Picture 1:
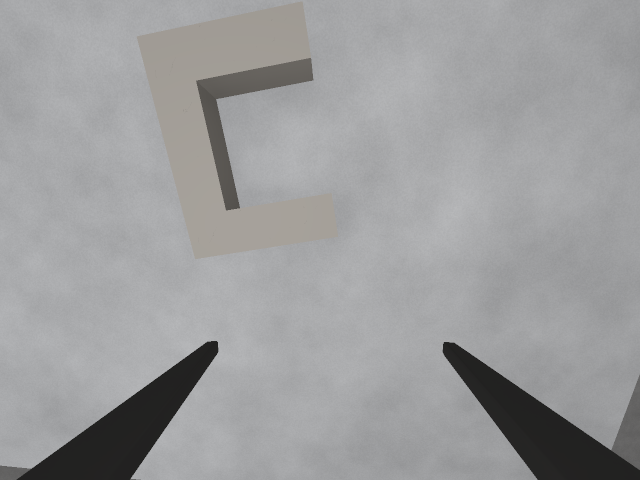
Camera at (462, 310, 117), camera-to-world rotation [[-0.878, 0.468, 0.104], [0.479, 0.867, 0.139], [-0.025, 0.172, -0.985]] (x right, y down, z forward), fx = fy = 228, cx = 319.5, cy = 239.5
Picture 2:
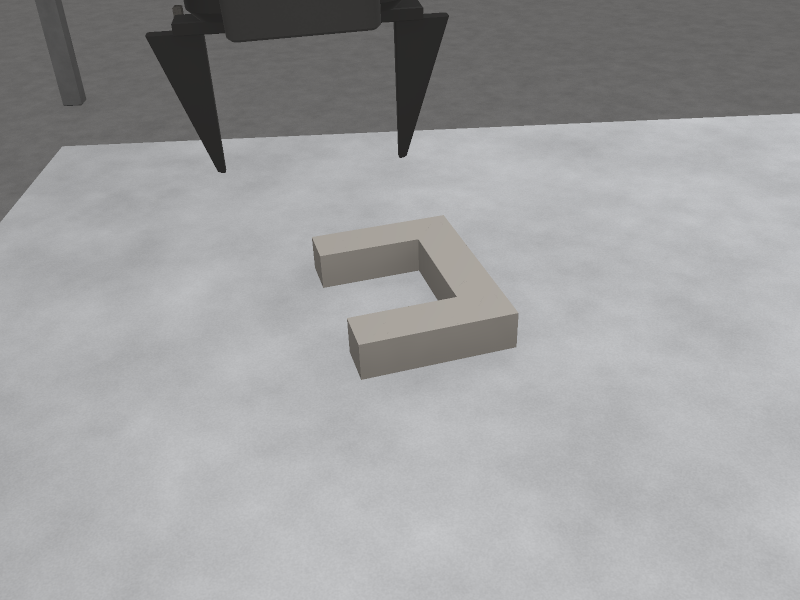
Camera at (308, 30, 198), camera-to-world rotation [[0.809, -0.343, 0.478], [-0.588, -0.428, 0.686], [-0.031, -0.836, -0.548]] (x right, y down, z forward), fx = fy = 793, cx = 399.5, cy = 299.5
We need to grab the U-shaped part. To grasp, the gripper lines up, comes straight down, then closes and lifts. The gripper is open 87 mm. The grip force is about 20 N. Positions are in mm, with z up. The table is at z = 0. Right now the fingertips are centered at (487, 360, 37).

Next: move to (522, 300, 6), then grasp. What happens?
A finger hits the U-shaped part on the way in.
